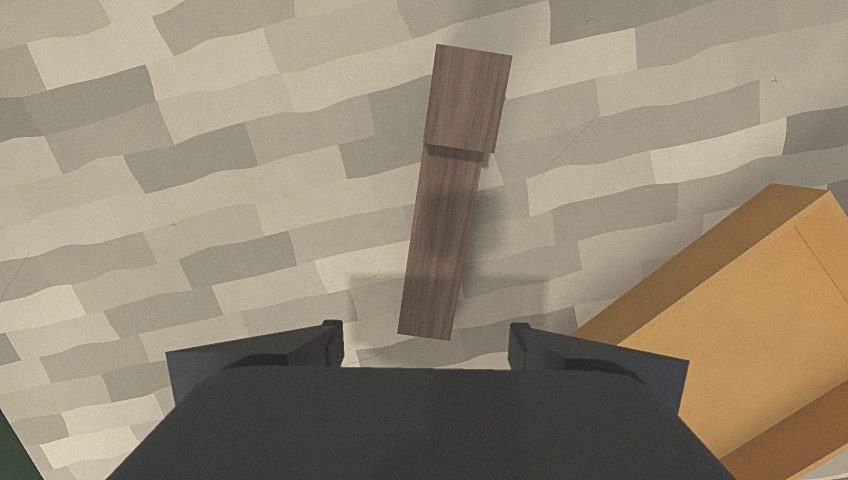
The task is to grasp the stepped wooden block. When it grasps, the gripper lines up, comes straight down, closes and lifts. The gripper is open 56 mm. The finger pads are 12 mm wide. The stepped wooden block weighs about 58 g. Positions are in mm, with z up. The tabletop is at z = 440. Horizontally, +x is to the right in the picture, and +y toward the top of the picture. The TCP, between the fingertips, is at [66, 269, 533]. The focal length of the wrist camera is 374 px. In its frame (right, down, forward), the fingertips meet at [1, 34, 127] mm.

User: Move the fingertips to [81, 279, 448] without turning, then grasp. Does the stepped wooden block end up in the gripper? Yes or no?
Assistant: Yes

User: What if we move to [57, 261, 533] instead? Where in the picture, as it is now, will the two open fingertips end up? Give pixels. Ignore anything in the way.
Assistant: [318, 359] and [480, 362]

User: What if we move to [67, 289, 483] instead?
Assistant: [366, 243] and [489, 245]
